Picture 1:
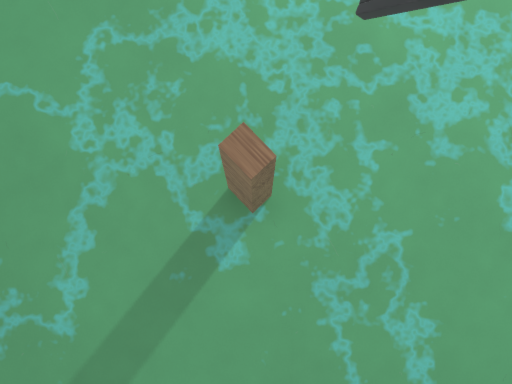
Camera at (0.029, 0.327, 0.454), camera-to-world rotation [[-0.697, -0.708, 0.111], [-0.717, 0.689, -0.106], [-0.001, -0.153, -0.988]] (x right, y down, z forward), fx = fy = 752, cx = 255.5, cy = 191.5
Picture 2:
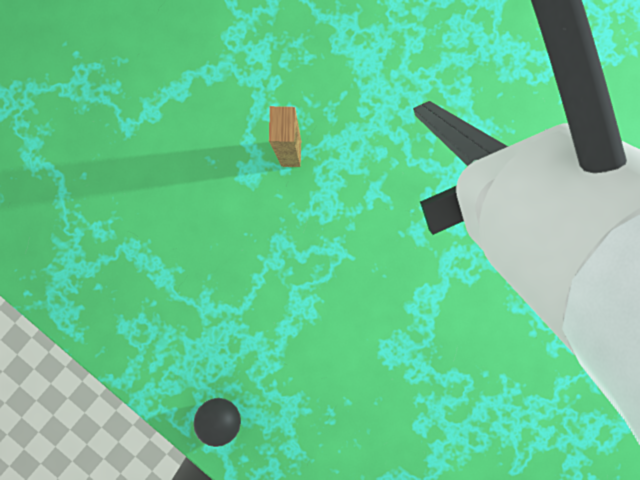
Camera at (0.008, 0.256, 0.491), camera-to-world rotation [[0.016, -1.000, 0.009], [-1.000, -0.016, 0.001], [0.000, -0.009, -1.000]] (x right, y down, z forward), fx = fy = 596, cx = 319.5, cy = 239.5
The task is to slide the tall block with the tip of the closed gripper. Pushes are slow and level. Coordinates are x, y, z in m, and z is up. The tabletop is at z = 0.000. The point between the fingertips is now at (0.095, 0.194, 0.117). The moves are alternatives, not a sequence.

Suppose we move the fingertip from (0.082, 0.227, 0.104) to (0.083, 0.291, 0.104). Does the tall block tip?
Yes.

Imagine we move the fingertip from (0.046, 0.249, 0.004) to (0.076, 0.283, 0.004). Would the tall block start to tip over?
No.

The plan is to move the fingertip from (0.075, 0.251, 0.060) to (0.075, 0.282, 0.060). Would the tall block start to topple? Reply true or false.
true

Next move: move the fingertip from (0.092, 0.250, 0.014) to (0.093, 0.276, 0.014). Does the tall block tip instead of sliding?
No.

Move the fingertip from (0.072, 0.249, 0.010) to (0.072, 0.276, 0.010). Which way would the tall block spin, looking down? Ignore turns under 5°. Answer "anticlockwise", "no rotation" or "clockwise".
clockwise

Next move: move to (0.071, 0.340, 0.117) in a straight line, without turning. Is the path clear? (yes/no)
no

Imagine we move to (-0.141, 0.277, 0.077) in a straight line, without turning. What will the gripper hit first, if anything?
Nothing

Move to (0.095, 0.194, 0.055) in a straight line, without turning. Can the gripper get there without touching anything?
Yes
